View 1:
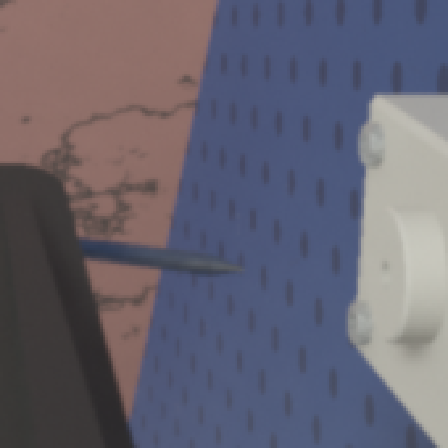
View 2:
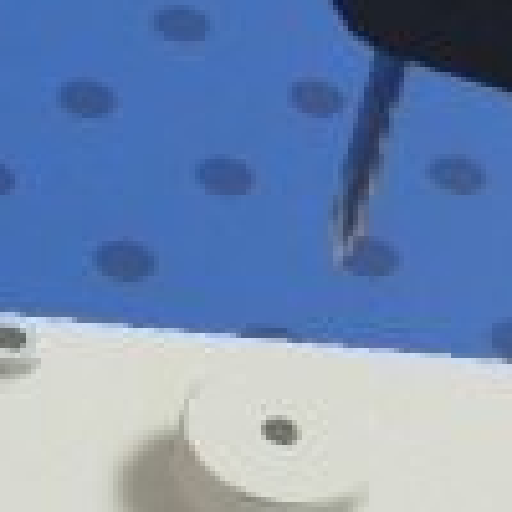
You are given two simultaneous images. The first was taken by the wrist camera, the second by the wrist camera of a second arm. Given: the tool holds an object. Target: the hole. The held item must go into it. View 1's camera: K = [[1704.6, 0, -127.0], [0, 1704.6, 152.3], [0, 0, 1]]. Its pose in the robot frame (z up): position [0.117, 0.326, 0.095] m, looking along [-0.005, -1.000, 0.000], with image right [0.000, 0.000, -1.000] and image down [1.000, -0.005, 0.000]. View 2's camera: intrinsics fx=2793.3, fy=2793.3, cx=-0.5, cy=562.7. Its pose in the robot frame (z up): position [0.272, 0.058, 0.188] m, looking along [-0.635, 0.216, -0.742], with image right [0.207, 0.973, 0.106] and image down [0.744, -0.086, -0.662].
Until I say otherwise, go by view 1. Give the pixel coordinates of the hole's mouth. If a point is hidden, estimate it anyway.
(385, 274)
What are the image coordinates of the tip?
(243, 269)
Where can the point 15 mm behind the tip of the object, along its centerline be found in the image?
(117, 252)
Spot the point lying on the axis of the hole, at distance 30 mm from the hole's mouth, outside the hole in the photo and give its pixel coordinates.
(128, 274)
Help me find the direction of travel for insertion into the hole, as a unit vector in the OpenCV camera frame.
[1.00, 0.00, 0.00]
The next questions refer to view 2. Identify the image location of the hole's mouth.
(280, 431)
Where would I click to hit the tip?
(335, 264)
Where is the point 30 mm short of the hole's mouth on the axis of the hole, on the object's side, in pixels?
(357, 133)
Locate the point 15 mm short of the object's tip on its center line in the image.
(383, 88)
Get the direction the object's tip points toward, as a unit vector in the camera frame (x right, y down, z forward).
[-0.15, 0.76, 0.63]
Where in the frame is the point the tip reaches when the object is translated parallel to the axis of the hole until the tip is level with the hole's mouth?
(293, 423)
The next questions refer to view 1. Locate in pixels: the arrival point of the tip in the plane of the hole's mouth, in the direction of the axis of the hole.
(389, 269)
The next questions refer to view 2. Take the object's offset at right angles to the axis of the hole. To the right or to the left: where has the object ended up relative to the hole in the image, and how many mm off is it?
To the right, 0.8 mm
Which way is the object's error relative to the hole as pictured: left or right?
Right
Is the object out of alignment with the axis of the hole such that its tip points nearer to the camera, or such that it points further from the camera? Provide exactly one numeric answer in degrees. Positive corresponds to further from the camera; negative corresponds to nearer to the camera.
-8.9
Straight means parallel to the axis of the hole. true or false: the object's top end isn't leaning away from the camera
false
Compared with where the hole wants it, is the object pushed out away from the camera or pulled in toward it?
Pushed out
